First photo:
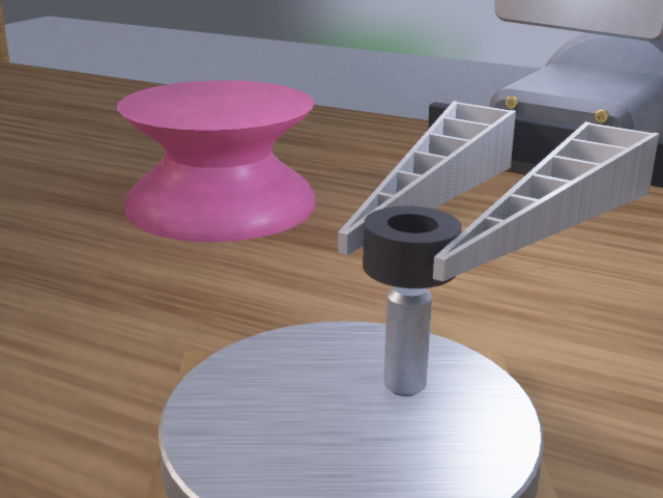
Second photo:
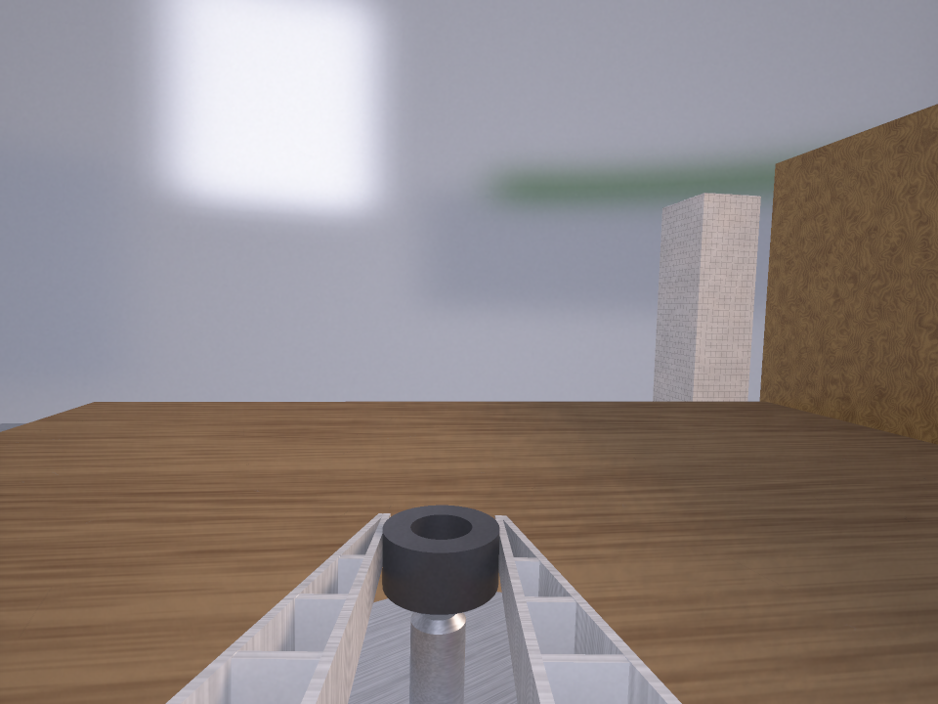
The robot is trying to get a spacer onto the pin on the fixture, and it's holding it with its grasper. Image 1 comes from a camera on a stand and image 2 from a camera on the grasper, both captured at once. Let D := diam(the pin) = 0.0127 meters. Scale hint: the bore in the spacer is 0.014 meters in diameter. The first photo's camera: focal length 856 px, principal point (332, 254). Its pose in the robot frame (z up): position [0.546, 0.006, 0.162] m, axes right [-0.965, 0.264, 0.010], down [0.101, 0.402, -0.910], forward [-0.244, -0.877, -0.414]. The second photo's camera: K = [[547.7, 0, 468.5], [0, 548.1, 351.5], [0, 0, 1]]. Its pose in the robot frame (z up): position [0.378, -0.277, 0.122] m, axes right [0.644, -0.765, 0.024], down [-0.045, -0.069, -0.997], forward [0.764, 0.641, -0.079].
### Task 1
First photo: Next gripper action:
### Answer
It's lined up and straight, so slide it straight on.
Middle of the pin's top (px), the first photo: (409, 288)
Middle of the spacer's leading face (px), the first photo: (409, 268)
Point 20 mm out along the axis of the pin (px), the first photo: (413, 222)
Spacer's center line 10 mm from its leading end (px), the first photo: (412, 234)
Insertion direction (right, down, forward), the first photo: [-0.01, 0.91, 0.41]
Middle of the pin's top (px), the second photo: (438, 609)
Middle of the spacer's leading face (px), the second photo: (440, 583)
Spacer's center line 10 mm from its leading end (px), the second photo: (441, 541)
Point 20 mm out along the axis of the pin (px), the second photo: (440, 525)
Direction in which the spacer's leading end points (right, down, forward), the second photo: [-0.02, 1.00, 0.09]
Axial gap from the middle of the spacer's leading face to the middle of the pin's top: 6.3 mm
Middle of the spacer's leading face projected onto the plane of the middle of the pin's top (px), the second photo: (440, 609)
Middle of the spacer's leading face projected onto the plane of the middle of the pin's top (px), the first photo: (408, 288)
